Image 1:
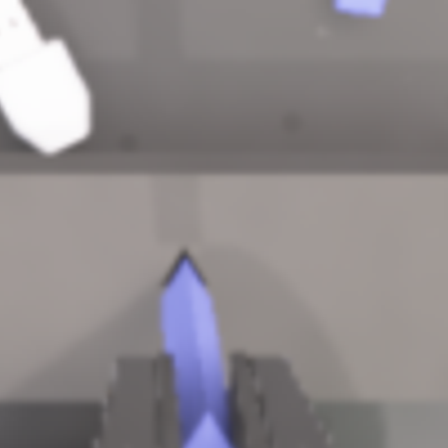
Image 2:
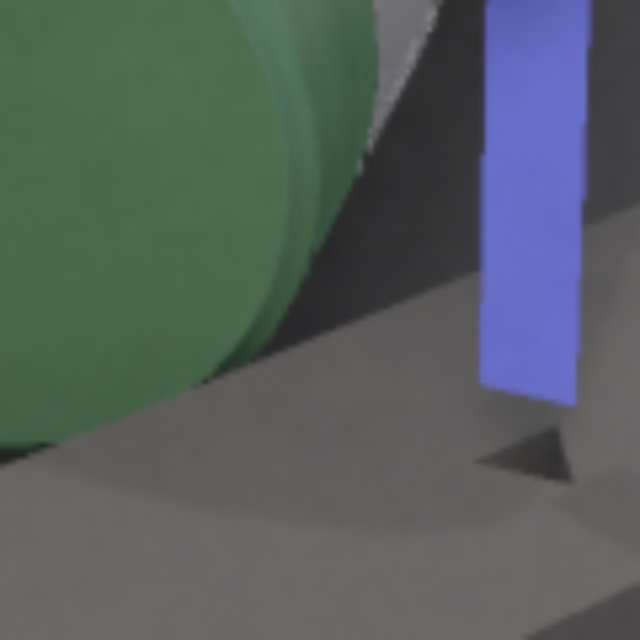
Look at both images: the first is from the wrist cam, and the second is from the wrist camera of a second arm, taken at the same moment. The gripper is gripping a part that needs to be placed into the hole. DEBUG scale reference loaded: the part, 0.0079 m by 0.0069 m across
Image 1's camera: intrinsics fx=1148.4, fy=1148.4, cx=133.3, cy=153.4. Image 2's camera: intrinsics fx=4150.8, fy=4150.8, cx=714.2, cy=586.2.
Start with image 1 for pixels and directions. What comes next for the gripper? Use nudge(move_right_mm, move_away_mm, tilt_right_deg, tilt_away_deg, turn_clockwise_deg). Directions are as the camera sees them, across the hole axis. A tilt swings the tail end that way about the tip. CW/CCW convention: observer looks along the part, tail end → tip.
nudge(0.0, 0.1, 0, 0, 0)
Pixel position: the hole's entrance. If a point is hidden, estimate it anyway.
[183, 272]
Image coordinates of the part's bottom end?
[185, 286]
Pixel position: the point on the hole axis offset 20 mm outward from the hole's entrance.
[189, 314]
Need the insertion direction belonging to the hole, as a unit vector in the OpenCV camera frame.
[0.00, -0.23, 0.97]
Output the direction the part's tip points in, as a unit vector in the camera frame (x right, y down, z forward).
[0.00, -0.23, 0.97]
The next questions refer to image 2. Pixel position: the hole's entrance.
[534, 457]
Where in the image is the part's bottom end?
[537, 380]
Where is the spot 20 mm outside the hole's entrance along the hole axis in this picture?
[541, 241]
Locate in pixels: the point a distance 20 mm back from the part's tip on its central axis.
[544, 158]
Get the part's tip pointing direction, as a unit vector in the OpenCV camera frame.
[-0.05, 0.80, 0.59]
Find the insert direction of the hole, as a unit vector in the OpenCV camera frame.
[-0.05, 0.80, 0.59]
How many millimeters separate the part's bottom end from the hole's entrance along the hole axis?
7.4 mm
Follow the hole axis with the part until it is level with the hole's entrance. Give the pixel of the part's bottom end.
[535, 457]
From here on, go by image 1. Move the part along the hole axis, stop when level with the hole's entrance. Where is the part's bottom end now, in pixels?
[183, 272]
